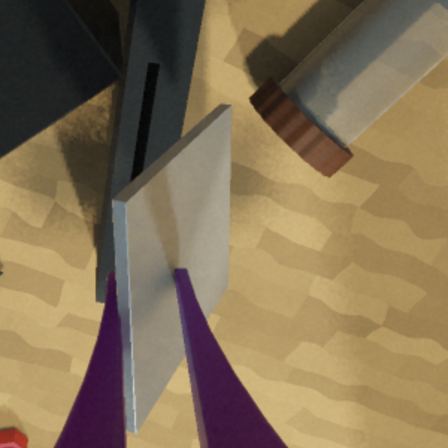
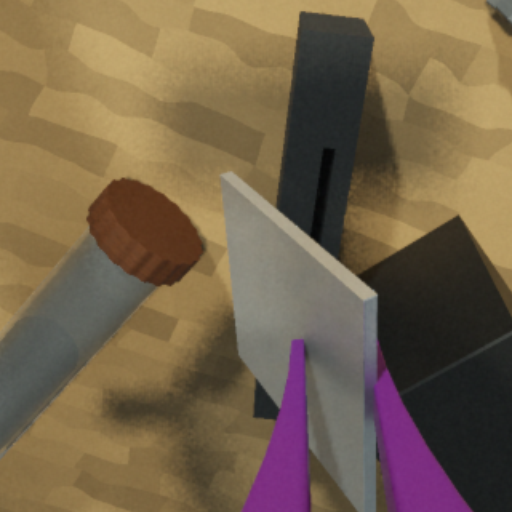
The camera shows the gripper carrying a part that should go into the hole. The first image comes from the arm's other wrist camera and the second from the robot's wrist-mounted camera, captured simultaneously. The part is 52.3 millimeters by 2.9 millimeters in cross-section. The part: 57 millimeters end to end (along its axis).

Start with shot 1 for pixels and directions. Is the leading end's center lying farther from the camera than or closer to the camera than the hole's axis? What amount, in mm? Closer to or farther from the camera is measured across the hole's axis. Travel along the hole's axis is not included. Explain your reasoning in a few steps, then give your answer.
Shot 1: leading end at x=224, y=198, hole at x=140, y=148
Shot 2: leading end at x=234, y=268, hole at x=316, y=236
Let g be the gap along the axis, d the offset away from shot 1's camera, and s the offset to the right in shot 1
s ≈ 19.3 mm
In shot 1 it looks 15.6 mm out along the axis: 0.44 g + 0.89 d - 0.11 s = 15.6
In shot 2 it looks 6.2 mm out along the axis: 0.47 g - 0.87 d + 0.14 s = 6.2
Solving: g = 23.1 mm, d = 8.5 mm
Answer: farther, 8.5 mm
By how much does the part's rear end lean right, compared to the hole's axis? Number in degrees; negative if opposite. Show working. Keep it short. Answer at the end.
Leading end at x=224, y=198
50 mm back along its center line: x=140, y=304
If it were straight, that would be at x=270, y=331
The difference has a component of 120.9 px left
At about 5.17 px/mm, that's 120.9 / 5.17 = 23.4 mm
Its rear end leans asin(23.4 / 50) = 28° that way, so its leading end points right
Answer: -28
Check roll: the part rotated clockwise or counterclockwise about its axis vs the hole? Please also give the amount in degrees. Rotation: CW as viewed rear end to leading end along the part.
counterclockwise, 10 degrees
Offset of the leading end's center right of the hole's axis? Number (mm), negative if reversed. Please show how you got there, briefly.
Leading end at x=224, y=198, hole at x=140, y=148
Gap along the axis ≈ 23.0 mm
Pushed straight in, it lands at x=211, y=158
Its miss has a component of 66.3 px right
Scale that way ≈ 3.42 px/mm
Offset = 66.3 / 3.42 = 19.4 mm
Answer: +19.4
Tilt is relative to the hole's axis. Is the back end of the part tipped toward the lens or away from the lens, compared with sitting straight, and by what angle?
Toward the lens, 9°
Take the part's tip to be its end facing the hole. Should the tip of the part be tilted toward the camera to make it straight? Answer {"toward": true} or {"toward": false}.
{"toward": true}
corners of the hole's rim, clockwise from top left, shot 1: x=148, y=62, x=159, y=63, x=134, y=225, x=123, y=224
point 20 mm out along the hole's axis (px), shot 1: x=144, y=181
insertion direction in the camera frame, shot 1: [-0.01, -0.38, 0.92]
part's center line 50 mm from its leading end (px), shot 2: x=349, y=393
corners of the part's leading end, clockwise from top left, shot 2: x=219, y=174, x=231, y=170, x=248, y=350, x=238, y=354
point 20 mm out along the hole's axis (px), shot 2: x=319, y=274
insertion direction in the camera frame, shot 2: [-0.01, -0.38, 0.92]
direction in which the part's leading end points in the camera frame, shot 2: [-0.50, -0.35, 0.79]
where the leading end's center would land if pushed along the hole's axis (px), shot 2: x=240, y=225
